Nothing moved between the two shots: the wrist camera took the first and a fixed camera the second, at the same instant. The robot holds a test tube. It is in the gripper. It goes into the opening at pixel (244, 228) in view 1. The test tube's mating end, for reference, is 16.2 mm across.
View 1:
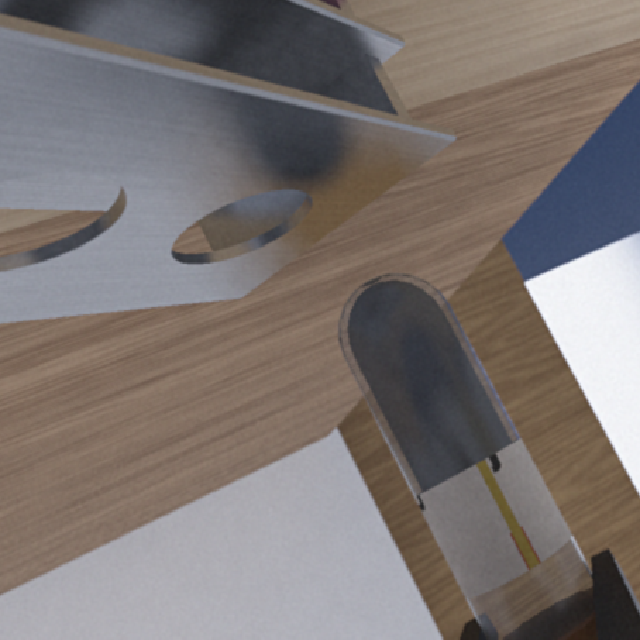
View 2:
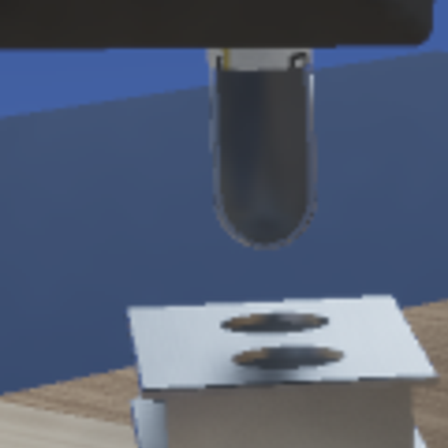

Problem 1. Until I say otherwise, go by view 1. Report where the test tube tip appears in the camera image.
(371, 281)
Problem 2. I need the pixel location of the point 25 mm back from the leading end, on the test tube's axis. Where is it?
(454, 440)
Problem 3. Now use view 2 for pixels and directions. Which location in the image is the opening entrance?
(274, 323)
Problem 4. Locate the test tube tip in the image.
(266, 247)
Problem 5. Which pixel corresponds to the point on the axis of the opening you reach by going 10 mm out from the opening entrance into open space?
(272, 258)
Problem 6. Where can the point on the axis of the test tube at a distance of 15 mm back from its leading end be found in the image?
(263, 152)
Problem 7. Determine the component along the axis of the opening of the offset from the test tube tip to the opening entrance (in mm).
8.2
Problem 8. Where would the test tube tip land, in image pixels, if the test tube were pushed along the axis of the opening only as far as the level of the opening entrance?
(268, 298)
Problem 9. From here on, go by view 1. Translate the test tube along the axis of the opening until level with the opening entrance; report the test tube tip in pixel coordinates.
(345, 231)
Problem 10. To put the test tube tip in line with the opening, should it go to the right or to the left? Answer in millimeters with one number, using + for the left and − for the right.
11.1
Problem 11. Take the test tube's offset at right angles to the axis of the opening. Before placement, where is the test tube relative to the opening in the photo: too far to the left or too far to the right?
It's too far to the right.
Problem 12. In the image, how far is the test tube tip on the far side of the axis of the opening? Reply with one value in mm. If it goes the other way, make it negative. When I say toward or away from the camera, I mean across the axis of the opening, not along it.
16.9
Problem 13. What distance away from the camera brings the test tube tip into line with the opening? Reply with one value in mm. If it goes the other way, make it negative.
-16.9
